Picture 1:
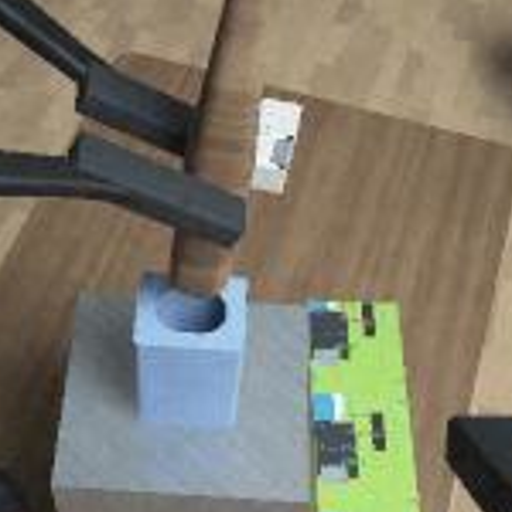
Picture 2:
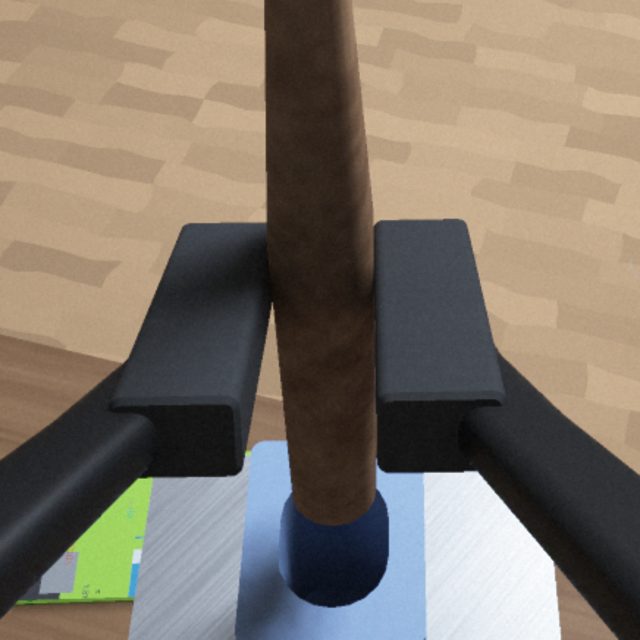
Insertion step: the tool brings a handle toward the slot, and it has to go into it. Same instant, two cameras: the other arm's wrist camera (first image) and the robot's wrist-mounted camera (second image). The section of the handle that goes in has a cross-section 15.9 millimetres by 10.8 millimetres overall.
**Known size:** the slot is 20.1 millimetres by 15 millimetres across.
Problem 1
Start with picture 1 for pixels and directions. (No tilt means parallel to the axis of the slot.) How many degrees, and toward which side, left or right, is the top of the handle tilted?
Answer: 4 degrees, right
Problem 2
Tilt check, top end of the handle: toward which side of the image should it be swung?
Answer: Left
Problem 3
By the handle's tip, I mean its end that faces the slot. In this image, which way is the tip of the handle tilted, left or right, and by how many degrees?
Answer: Left, 4 degrees
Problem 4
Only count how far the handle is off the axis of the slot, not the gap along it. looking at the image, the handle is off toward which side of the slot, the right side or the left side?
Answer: the right side
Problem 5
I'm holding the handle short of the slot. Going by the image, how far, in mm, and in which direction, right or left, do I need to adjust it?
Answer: 1 mm, left
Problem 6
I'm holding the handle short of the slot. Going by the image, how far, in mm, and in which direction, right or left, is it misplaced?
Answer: 1 mm, right
